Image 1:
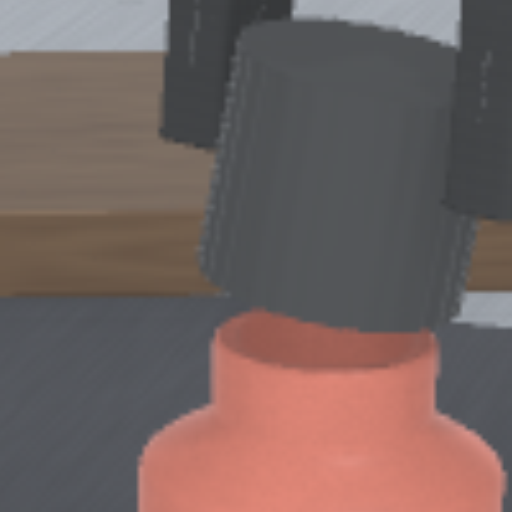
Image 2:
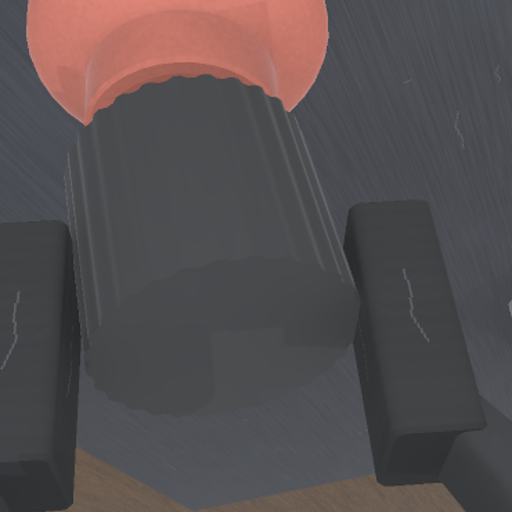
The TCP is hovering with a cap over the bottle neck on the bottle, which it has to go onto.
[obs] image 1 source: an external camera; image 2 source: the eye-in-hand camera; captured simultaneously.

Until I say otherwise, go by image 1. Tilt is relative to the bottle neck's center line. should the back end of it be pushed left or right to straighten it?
left
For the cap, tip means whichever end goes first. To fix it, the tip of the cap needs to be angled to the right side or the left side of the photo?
It needs to be angled to the right side.
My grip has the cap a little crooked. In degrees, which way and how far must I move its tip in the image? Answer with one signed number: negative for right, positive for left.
-9°
